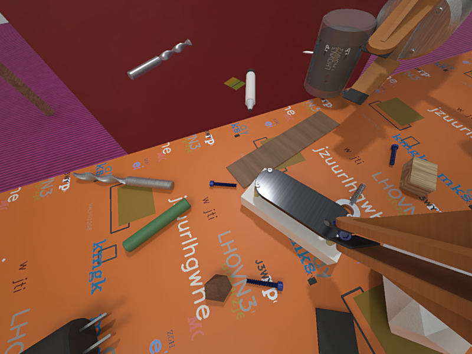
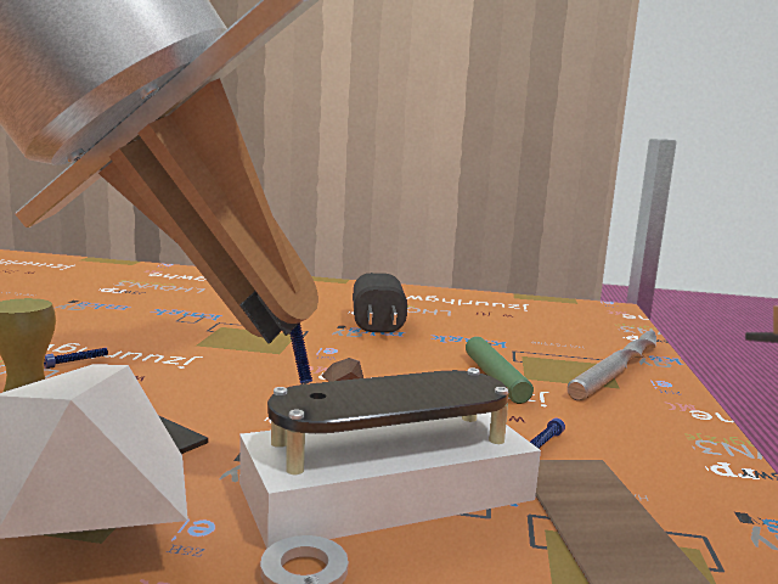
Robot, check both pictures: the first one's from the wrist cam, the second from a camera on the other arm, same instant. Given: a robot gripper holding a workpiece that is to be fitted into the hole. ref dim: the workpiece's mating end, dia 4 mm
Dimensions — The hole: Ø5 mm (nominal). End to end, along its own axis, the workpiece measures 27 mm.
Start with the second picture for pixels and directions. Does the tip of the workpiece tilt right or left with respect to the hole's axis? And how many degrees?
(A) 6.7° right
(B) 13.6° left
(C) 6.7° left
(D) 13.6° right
D
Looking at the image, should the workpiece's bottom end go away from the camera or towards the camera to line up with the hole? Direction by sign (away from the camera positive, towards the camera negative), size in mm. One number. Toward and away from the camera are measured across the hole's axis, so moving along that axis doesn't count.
1.5
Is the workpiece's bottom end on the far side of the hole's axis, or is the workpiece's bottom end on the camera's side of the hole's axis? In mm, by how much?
camera's side, 1.5 mm
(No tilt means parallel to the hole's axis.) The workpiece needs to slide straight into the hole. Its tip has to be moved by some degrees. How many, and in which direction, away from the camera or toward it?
32.0 degrees, away from the camera.
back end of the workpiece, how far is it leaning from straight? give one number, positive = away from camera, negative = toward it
+32.0°
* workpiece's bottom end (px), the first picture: [336, 223]
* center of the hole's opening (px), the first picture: [327, 222]
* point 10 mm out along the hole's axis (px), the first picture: [333, 217]
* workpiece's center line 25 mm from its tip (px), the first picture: [344, 234]
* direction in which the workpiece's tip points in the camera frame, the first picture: [0.34, 0.00, 0.94]
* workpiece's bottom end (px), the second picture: [306, 382]
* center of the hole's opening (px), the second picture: [317, 396]
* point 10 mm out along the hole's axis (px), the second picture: [318, 363]
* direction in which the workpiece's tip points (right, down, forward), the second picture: [0.24, 0.93, -0.28]
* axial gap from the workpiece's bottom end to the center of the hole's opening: 4.8 mm
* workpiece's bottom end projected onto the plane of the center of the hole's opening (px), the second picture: [306, 397]
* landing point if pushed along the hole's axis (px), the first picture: [333, 225]
